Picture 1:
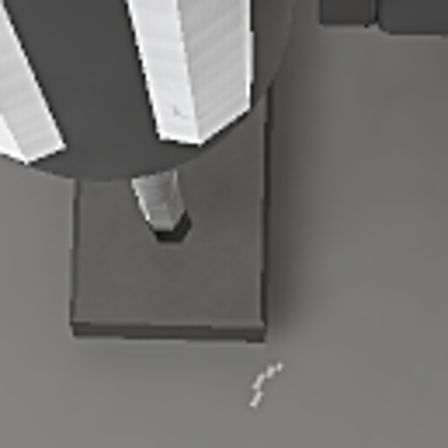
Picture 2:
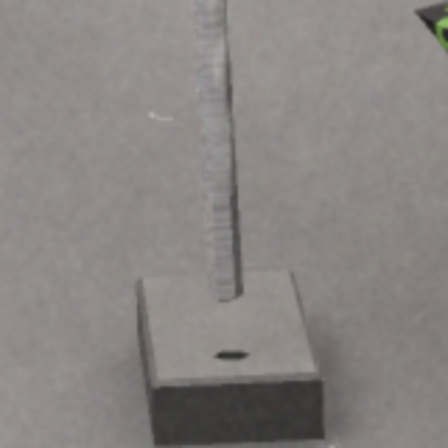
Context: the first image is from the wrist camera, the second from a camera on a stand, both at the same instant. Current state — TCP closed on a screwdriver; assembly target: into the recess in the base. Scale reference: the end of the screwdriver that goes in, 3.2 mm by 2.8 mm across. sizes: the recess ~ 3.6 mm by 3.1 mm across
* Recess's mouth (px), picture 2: [231, 355]
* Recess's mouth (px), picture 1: [170, 223]
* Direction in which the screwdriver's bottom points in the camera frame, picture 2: [0.09, 0.92, 0.37]
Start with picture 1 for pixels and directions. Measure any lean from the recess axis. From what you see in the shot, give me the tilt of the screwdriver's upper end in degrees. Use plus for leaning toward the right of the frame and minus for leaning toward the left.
-2°
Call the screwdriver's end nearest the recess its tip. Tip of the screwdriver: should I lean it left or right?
Left.
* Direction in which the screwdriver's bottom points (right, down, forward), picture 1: [0.00, 0.06, 1.00]
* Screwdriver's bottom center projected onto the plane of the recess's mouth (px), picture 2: [227, 357]
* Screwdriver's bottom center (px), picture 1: [163, 211]
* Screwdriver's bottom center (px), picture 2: [226, 296]
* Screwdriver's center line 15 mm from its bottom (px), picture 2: [217, 139]
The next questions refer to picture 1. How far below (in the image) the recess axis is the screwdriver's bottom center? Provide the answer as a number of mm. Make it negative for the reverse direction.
1
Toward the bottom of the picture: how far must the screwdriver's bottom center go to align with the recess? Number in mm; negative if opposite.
-1
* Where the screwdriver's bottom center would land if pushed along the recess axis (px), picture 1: [165, 230]
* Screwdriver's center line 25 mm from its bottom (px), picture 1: [142, 132]
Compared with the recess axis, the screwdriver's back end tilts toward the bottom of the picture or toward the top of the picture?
Down
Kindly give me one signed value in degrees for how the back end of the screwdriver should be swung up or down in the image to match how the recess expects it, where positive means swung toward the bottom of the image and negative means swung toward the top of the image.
-4°
